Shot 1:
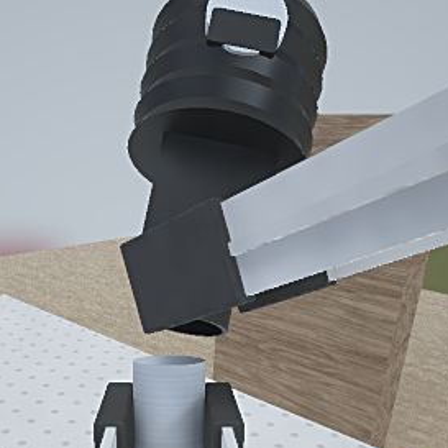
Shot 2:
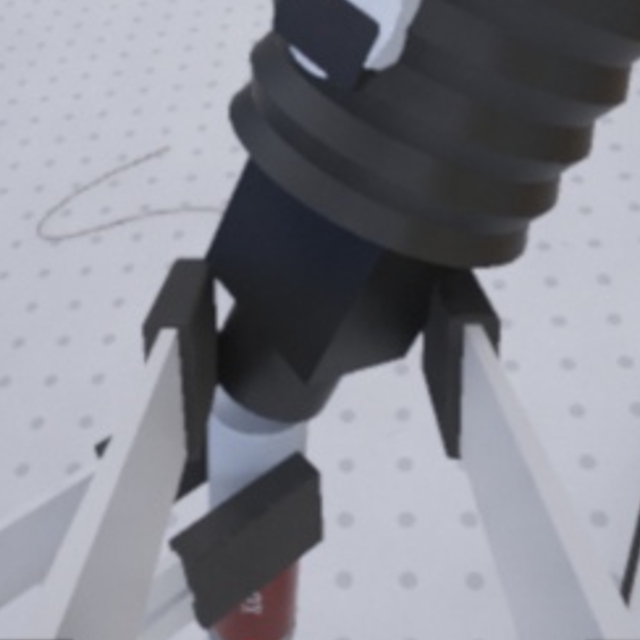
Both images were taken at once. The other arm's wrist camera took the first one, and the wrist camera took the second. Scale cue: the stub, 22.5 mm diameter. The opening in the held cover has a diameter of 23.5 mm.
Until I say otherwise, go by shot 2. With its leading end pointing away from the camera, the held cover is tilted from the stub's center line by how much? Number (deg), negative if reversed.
-2
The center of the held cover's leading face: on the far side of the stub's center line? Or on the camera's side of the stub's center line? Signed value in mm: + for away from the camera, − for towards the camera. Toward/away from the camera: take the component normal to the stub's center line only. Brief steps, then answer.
Shot 2: leading end at (268, 375), stub at (259, 397)
Shot 1: leading end at (184, 325), stub at (169, 360)
Let g be the gap along the axis, d the offset away from shot 2's camera, and s the offset to the right in shot 2
s ≈ 1.9 mm
In shot 2 it looks 4.5 mm out along the axis: 0.72 g + 0.7 d = 4.5
In shot 1 it looks 10.5 mm out along the axis: 0.99 g + 0.09 d + 0.11 s = 10.5
Solving: g = 10.8 mm, d = -4.7 mm
=> -4.7
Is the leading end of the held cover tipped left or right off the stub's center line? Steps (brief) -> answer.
Leading end at (268, 375)
50 mm back along its center line: (373, 178)
If it were straight, that would be at (278, 163)
The difference has a component of 97.4 px right
At about 5.67 px/mm, that's 97.4 / 5.67 = 17.2 mm
Its rear end leans asin(17.2 / 50) = 20° that way, so its leading end points left
=> Left
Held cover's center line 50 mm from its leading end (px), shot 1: (214, 174)
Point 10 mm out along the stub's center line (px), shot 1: (169, 327)
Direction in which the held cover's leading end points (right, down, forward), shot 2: [-0.38, 0.79, 0.49]
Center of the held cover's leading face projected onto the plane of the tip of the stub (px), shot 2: (267, 413)
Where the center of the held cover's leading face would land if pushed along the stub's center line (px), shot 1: (184, 360)
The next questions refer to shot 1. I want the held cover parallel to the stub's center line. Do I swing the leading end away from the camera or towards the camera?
Away
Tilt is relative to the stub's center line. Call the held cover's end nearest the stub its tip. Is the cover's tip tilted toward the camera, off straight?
Yes.
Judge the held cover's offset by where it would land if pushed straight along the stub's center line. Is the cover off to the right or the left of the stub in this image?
The right
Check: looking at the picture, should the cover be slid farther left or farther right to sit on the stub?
Farther left
